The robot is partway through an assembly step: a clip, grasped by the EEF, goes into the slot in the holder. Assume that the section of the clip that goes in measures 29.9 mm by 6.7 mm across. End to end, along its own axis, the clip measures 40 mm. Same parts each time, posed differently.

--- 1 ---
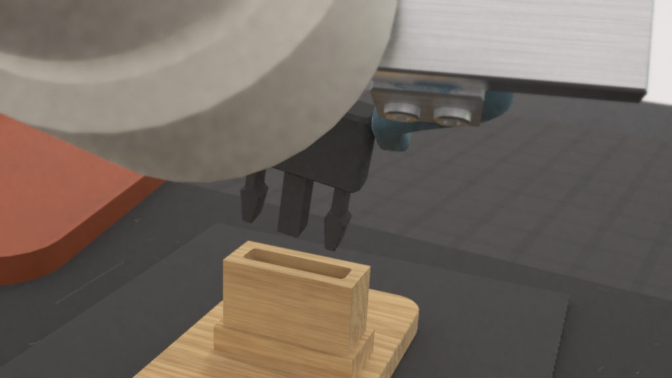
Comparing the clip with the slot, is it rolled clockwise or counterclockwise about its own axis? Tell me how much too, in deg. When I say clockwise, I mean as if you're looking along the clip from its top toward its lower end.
2° counterclockwise

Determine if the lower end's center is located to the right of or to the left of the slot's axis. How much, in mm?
1.6 mm left

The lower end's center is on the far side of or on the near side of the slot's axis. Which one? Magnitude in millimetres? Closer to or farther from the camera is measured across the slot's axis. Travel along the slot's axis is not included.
4.2 mm to the near side

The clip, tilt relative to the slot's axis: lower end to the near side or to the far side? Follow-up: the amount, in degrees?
13° to the far side

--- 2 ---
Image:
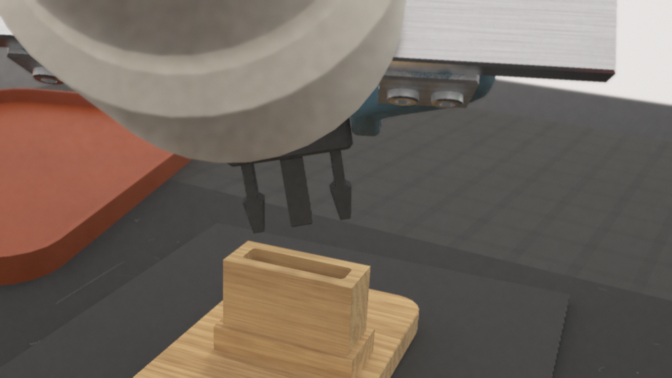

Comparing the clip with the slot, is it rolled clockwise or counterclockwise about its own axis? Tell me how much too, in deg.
25° counterclockwise

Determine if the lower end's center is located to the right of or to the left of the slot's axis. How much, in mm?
1.1 mm right

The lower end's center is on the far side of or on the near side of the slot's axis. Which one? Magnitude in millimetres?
2.3 mm to the far side

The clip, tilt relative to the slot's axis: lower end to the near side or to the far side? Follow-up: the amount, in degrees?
4° to the near side

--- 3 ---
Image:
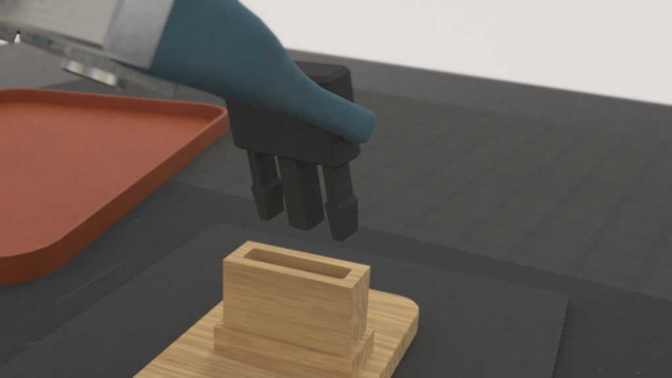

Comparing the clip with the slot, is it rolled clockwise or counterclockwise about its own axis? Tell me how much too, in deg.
17° clockwise

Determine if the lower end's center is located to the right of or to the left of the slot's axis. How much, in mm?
2.4 mm right

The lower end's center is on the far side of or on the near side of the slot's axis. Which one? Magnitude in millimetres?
19.6 mm to the near side

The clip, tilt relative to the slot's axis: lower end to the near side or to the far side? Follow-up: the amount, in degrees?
6° to the far side

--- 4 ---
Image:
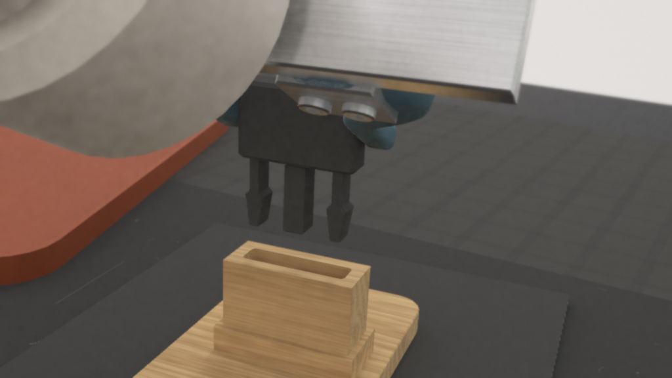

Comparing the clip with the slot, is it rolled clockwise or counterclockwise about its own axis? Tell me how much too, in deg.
0°

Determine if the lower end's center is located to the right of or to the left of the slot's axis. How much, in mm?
0.0 mm

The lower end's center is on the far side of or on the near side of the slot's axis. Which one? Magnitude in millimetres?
0.0 mm

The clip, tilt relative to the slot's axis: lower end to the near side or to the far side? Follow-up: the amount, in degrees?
0°

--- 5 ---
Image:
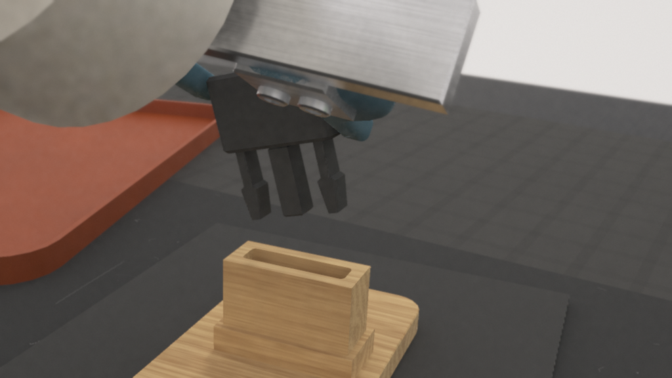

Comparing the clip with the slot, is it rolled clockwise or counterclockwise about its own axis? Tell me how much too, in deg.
3° clockwise

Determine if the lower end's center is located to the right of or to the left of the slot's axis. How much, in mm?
0.1 mm right

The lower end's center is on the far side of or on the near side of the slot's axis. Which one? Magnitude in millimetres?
0.1 mm to the near side

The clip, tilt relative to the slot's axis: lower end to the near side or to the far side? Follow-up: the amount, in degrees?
7° to the near side

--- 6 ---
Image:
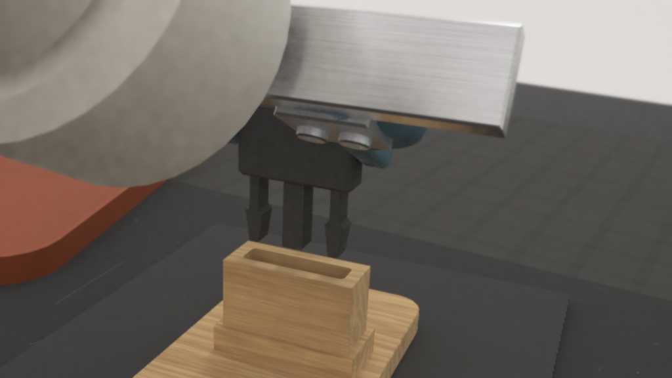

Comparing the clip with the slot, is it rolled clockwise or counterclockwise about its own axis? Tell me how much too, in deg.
0°

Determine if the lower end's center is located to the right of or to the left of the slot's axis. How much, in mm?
0.2 mm left

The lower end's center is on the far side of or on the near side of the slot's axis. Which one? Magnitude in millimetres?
2.9 mm to the far side

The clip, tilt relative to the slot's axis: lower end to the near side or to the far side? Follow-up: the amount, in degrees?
0°

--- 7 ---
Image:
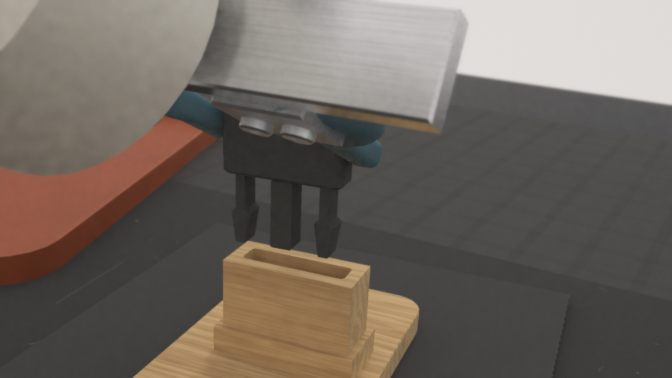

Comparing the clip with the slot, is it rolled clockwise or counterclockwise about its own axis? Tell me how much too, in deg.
1° counterclockwise

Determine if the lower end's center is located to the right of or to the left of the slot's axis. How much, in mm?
3.3 mm left

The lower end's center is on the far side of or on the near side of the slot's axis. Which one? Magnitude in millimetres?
4.2 mm to the near side

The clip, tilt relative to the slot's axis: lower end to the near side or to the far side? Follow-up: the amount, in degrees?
0°

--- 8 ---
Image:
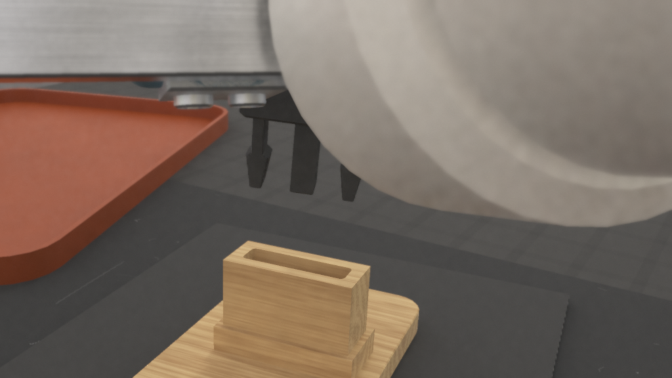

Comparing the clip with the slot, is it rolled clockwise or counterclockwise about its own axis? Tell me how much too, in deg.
15° counterclockwise

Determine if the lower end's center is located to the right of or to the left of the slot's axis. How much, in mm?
1.0 mm right

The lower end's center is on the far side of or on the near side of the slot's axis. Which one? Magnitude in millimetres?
7.8 mm to the near side

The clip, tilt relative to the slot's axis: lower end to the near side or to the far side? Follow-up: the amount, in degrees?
10° to the far side
